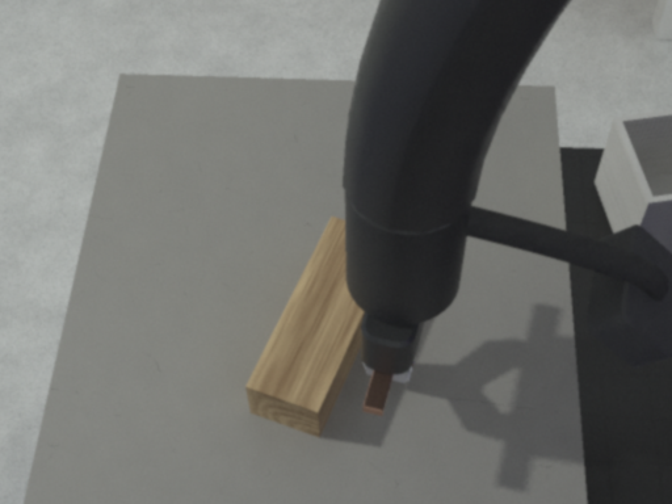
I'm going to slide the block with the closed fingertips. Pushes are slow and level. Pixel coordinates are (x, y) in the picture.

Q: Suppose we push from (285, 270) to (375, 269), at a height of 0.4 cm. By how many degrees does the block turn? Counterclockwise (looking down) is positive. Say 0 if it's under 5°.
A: -34

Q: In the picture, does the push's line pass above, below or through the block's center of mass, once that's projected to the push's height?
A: Above it

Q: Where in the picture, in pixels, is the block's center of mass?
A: (325, 323)

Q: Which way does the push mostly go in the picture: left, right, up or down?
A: right
